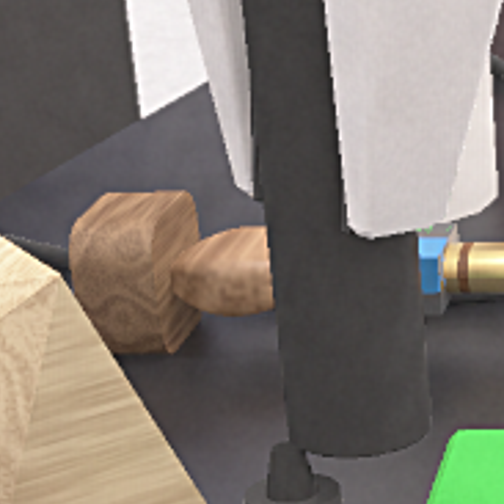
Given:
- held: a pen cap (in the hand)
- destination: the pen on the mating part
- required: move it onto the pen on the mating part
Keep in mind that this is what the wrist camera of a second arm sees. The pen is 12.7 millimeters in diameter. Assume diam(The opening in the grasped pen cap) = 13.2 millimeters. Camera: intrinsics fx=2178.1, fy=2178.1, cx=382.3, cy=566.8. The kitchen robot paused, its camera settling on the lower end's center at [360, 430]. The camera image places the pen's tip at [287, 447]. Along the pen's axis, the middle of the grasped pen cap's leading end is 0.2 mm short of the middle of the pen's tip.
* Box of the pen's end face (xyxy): [271, 441, 303, 454]
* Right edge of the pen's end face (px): [303, 445]
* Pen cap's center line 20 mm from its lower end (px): [345, 268]
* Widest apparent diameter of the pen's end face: 32 px
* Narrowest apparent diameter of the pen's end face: 12 px
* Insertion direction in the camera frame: [0.08, 0.90, 0.44]
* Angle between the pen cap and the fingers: 5°
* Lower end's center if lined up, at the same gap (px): [287, 446]

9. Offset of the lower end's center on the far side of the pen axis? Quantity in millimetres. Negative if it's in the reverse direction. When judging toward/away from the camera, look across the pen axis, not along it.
2.7
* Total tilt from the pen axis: 0°
